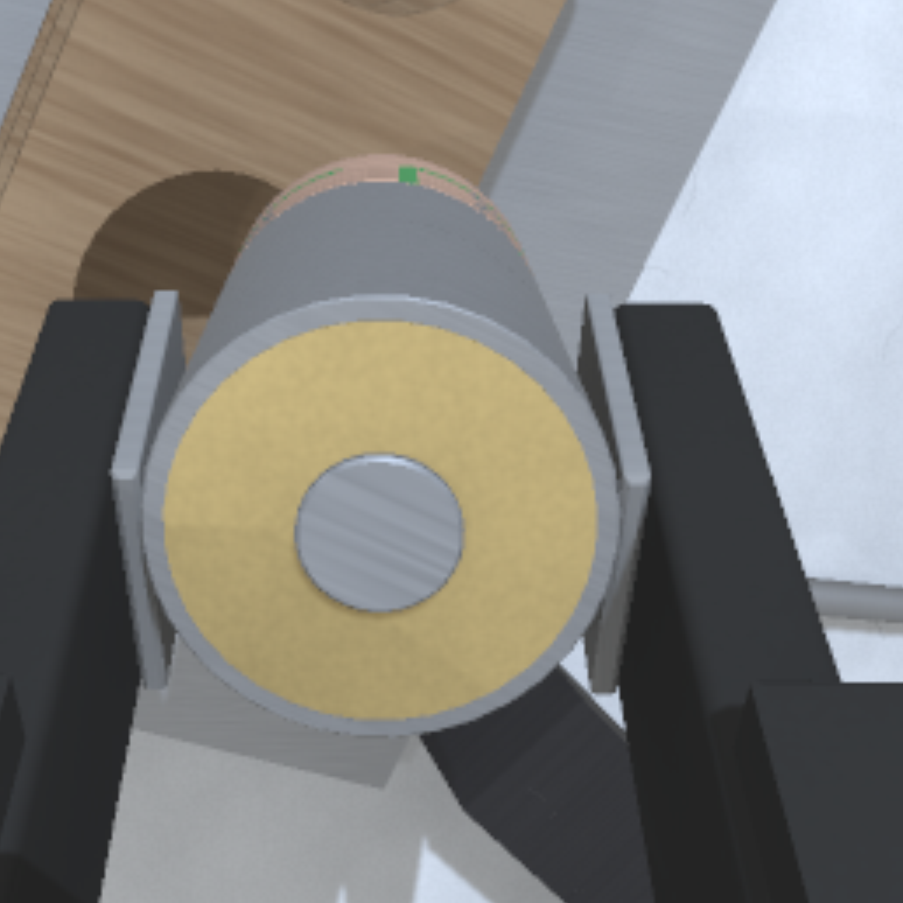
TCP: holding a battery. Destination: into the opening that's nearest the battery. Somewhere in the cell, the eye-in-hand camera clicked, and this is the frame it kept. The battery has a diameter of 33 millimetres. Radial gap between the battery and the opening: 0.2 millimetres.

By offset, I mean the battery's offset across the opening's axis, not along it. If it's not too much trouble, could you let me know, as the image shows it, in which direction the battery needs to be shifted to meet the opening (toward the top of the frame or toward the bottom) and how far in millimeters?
Toward the bottom of the frame, 5 mm

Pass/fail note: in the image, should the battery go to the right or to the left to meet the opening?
To the left

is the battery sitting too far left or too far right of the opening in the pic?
too far right

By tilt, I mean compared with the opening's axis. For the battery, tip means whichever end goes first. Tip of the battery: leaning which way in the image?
Right
